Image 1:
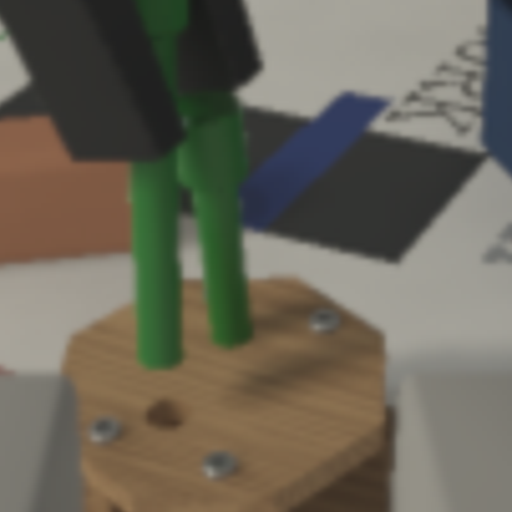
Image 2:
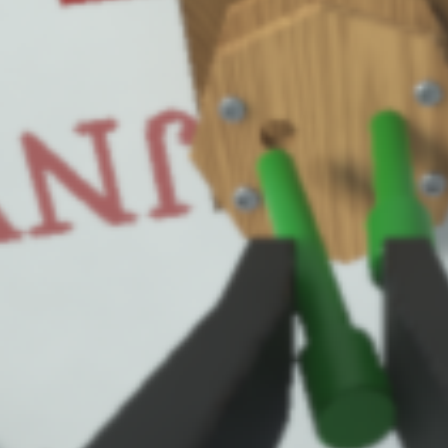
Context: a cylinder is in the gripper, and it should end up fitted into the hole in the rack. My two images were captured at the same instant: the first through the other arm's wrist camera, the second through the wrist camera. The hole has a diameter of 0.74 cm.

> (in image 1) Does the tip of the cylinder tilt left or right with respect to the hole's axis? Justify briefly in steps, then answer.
Tip at (160, 359)
50 mm back along its center line: (149, 44)
If it were straight, that would be at (117, 75)
The difference has a component of 36.5 px right
At about 7.31 px/mm, that's 36.5 / 7.31 = 5.0 mm
Its back end leans asin(5.0 / 50) = 6° that way, so its tip points left
=> left

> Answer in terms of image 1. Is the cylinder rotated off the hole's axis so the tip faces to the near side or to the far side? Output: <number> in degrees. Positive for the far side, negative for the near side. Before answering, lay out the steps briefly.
If it were straight, the cylinder would be seen about 51° from end-on
It's seen about 61° from end-on
Its back end leans 61 - 51 = 10° to the far side, so its tip points to the near side
=> -10
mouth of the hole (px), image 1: (168, 413)
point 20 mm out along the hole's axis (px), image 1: (153, 314)
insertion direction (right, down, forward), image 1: [0.09, 0.77, 0.63]
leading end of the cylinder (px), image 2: (275, 166)
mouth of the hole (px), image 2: (278, 135)
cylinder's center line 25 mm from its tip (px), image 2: (300, 242)
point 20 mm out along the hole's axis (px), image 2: (273, 193)
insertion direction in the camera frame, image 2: [-0.01, -0.44, 0.90]
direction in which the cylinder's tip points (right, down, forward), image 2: [-0.21, -0.39, 0.90]
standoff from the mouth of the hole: 11.2 mm
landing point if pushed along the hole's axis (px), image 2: (278, 135)
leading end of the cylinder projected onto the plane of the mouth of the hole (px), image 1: (169, 413)
